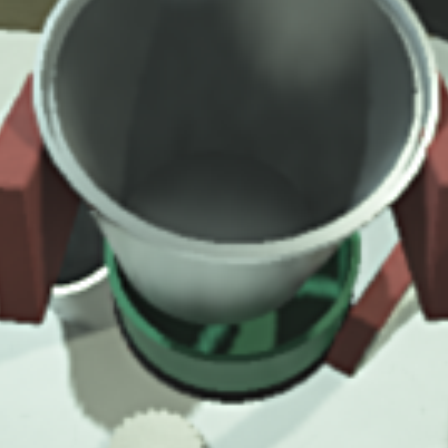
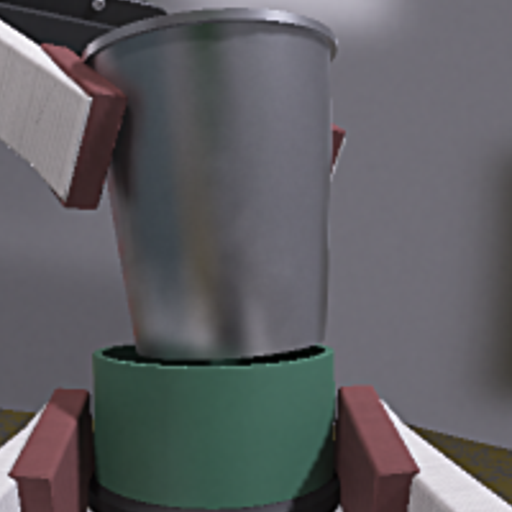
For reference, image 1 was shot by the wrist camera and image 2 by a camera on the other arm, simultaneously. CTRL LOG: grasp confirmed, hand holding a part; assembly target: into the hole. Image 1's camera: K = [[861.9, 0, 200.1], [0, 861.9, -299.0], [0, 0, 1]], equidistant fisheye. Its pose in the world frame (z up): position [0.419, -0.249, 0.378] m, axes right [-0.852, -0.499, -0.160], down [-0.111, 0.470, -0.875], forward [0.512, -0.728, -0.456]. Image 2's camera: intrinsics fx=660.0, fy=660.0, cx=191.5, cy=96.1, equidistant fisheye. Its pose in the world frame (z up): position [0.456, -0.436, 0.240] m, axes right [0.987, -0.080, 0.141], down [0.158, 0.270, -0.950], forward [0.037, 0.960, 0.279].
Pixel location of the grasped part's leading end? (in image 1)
[217, 233]

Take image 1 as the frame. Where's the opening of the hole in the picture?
[233, 246]

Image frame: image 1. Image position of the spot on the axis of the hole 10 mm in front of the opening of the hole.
[232, 226]

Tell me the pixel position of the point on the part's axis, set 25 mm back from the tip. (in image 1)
[224, 179]

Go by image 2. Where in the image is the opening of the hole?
[213, 352]

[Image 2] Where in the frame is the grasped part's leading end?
[231, 345]

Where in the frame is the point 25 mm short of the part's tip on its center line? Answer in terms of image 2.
[222, 220]

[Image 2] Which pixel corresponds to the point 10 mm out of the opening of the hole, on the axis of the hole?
[213, 302]

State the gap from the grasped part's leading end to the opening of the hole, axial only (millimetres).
1 mm

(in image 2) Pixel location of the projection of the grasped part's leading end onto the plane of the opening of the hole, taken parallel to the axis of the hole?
[231, 351]

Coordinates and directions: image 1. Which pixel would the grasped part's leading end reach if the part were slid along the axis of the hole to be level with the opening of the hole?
[217, 236]

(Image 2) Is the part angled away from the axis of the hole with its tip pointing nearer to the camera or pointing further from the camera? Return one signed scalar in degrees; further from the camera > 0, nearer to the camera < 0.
1

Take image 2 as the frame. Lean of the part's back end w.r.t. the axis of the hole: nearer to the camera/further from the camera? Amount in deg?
Nearer, 1°

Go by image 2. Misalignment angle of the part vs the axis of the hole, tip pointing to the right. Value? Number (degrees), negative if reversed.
4

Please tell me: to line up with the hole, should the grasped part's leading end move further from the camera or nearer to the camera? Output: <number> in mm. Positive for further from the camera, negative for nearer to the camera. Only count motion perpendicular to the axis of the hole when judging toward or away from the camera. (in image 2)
0

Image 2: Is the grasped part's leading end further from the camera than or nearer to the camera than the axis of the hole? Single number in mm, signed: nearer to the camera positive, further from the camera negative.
0

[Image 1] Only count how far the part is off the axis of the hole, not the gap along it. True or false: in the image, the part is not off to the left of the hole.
False

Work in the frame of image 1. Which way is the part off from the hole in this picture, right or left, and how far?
Left, 3 mm
